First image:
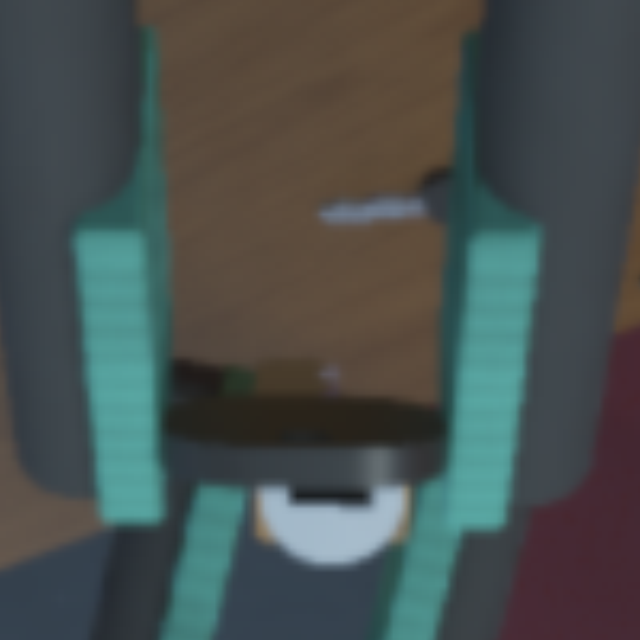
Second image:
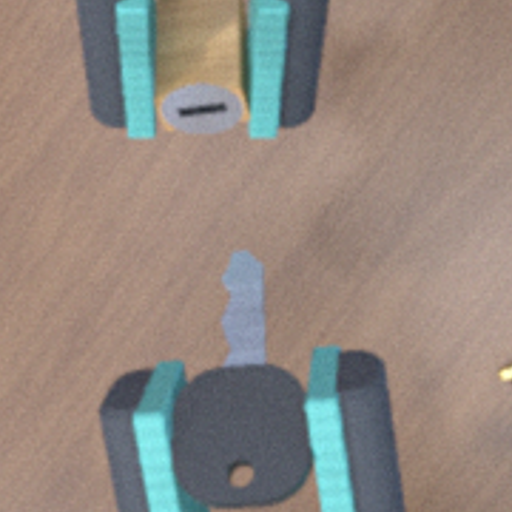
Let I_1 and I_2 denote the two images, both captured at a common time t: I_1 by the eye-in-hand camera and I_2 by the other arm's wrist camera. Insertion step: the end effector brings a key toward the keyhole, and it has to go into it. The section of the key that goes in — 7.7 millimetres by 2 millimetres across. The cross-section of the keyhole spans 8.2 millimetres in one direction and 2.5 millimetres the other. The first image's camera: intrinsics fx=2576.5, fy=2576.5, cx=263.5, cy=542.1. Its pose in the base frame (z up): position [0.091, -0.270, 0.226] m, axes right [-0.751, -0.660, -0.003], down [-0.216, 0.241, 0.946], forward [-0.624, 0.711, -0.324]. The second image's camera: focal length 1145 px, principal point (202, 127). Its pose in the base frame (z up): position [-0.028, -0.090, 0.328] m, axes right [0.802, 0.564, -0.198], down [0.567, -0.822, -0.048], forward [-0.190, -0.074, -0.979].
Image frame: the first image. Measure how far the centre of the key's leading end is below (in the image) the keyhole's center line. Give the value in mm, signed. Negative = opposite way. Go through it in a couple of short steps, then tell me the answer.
Leading end at (300, 368), keyhole at (332, 494)
Gap along the axis ≈ 19.2 mm
Pushed straight in, it lands at (301, 332)
Its miss has a component of 161.1 px toward the top of the picture
Scale that way ≈ 10.43 px/mm
Offset = 161.1 / 10.43 = 15.4 mm
=> -15.4
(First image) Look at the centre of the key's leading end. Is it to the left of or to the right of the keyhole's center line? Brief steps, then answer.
Leading end at (300, 368), keyhole at (332, 494)
Gap along the axis ≈ 19.2 mm
Pushed straight in, it lands at (301, 332)
Its miss has a component of 32.1 px left
Scale that way ≈ 10.61 px/mm
Offset = 32.1 / 10.61 = 3.0 mm
=> left
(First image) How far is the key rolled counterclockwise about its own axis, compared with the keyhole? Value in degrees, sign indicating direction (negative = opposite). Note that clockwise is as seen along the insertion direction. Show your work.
Across its leading end, its midline runs from (287, 368) to (313, 368)
Matched to the keyhole, that would run from (287, 368) to (313, 368)
So it's rolled about 0°
=> 0
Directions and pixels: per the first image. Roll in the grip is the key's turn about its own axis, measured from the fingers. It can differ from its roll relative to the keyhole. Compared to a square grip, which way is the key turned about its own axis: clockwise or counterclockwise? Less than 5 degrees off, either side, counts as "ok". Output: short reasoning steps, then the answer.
Across its leading end, its midline runs from (287, 368) to (313, 368)
Square in the fingers, that would run from (287, 368) to (313, 368)
So it's rolled about 0°
=> ok
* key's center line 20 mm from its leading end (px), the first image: (302, 412)
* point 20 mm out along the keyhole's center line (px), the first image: (334, 544)
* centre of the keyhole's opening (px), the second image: (202, 109)
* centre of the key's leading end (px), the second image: (240, 254)
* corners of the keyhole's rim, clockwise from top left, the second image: (176, 108), (225, 102), (228, 111), (180, 117)
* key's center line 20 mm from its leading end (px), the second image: (241, 366)
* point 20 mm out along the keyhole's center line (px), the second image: (202, 212)
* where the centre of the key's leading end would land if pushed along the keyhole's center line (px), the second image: (238, 159)
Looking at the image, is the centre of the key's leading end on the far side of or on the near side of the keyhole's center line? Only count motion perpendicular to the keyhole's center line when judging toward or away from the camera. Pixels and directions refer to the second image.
far side
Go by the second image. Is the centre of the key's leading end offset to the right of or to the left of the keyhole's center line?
right
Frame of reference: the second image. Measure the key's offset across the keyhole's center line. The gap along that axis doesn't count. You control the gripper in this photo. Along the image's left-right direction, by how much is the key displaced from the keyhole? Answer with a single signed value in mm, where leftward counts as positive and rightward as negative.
-6.2 mm
